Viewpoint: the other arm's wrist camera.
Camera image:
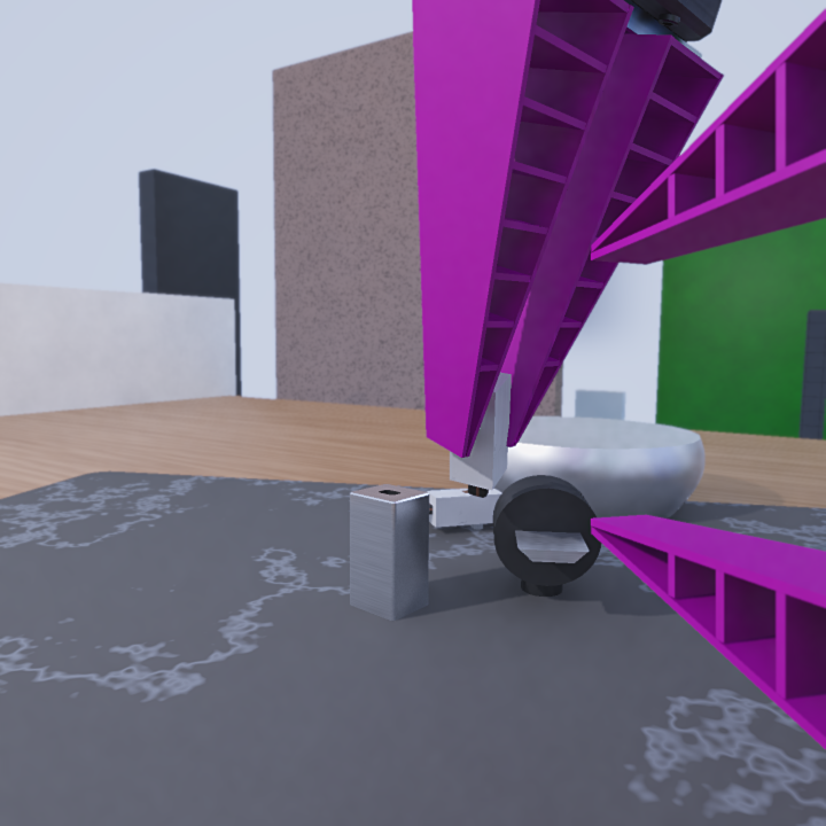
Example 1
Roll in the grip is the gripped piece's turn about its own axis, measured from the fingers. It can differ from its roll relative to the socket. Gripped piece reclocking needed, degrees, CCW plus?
-19°
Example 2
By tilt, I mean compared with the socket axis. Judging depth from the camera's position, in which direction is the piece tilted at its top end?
Toward the camera's position
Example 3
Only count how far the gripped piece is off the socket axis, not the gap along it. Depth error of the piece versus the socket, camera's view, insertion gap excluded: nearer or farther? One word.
nearer
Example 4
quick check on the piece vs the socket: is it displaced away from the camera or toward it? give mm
toward the camera, 4 mm
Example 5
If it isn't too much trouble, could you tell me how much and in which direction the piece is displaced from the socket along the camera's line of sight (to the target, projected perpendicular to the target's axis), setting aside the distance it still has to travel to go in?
4 mm toward the camera
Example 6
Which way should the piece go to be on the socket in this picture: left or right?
left
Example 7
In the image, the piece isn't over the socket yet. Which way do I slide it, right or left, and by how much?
Left, 27 mm
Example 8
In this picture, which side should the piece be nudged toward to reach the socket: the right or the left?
It should be nudged toward the left.
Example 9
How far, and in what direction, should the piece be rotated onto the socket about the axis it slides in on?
14 degrees clockwise
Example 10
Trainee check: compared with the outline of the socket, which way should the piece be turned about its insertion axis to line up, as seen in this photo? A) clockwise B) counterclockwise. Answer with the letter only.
A
